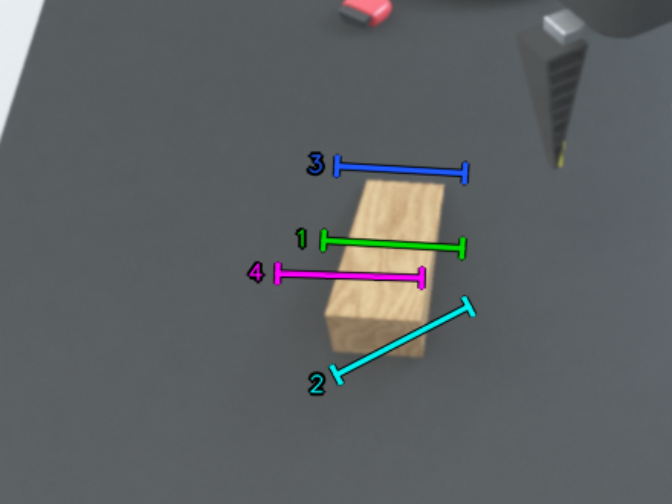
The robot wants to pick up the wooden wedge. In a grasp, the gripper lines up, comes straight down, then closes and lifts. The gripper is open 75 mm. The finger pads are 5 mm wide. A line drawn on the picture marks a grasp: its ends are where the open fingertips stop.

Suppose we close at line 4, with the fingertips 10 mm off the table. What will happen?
A finger hits the wooden wedge on the way in.
